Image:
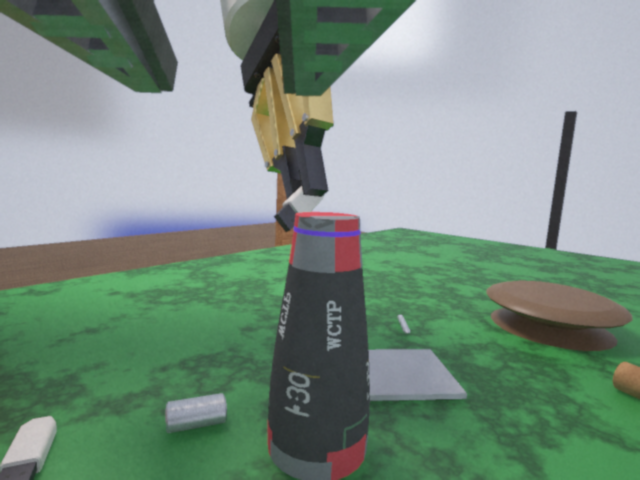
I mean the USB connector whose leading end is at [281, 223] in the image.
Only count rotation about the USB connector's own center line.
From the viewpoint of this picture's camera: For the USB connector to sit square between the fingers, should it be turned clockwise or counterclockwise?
Counterclockwise
